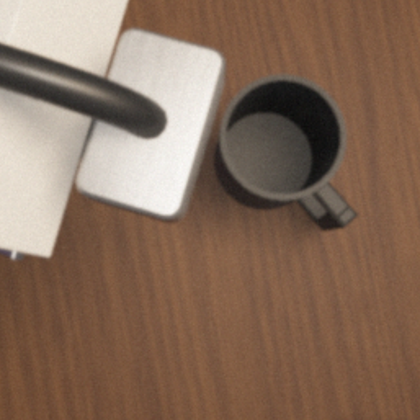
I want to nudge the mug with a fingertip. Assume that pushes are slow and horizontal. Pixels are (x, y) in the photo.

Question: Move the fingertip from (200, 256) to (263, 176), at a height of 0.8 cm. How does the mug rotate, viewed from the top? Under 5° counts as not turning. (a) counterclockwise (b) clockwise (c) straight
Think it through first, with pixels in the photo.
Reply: In the photo, it goes mostly up.
The center of mass is at (277, 158). Projected to the push's height, it's at (271, 164).
The push's line passes through the center of mass.
Pushing up, through the center of mass, slides it with almost no turn.
Answer: c
